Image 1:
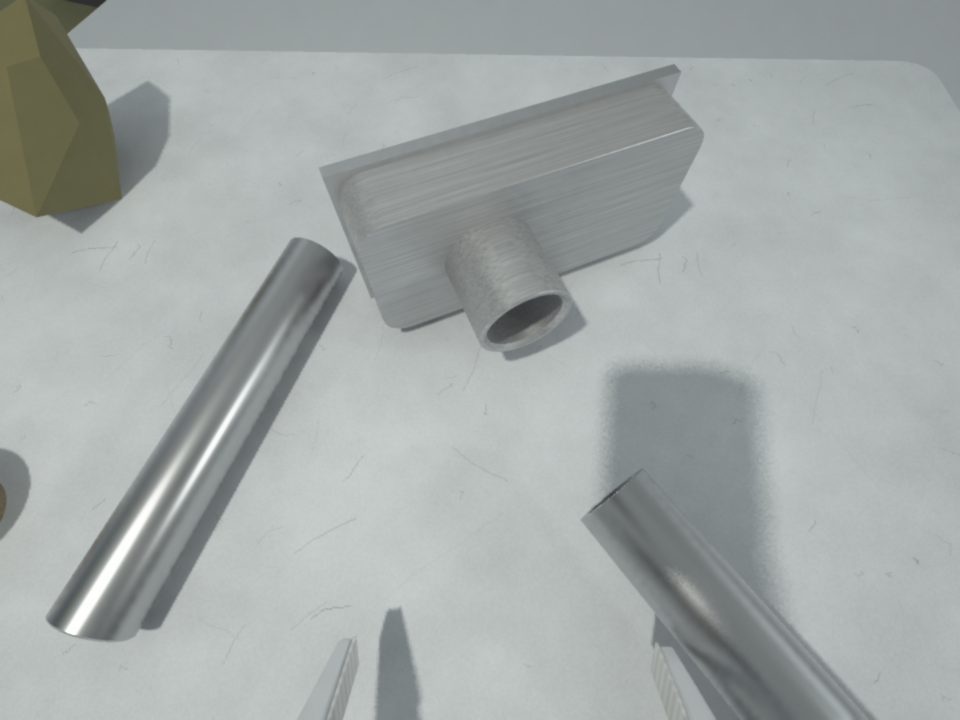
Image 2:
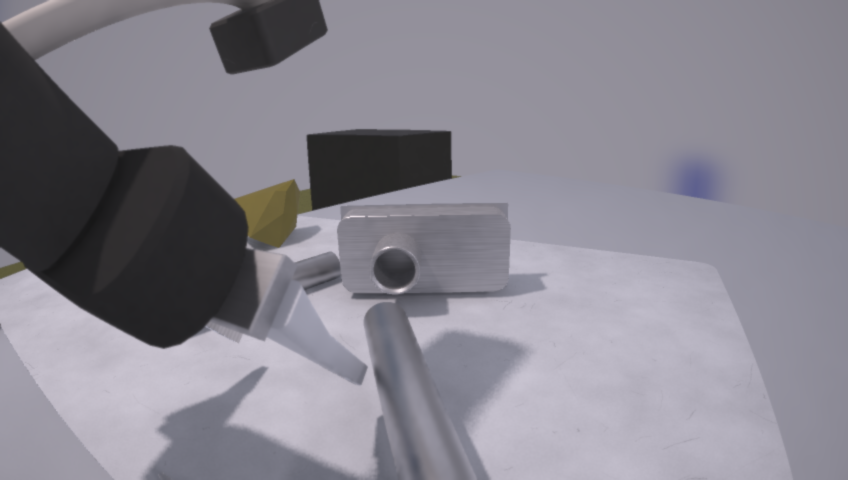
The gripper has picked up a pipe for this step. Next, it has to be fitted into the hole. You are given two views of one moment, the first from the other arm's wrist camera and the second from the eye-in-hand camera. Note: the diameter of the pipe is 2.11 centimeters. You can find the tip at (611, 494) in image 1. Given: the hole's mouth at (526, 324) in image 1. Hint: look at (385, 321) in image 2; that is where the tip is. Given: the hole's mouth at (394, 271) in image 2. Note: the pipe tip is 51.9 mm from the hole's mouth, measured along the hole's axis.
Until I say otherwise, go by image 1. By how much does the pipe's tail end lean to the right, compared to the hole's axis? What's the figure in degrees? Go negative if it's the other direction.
13
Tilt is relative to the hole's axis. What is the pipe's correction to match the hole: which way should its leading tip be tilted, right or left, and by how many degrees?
Right, 13 degrees
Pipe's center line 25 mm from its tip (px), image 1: (683, 579)
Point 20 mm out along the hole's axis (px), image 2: (390, 285)
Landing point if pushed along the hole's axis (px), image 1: (525, 332)
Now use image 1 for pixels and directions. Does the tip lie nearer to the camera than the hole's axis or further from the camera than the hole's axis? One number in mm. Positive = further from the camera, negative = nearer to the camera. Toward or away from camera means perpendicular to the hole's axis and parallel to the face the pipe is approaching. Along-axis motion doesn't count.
4.9
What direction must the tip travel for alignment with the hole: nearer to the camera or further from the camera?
Nearer
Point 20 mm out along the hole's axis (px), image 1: (557, 382)
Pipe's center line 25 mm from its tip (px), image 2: (393, 349)
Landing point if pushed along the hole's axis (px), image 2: (394, 279)
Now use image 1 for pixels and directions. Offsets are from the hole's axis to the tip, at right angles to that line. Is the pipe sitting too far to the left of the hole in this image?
Yes
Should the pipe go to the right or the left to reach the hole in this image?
The right
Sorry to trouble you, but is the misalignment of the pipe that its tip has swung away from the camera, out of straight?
No
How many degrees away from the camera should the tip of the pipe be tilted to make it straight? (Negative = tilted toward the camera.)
5°
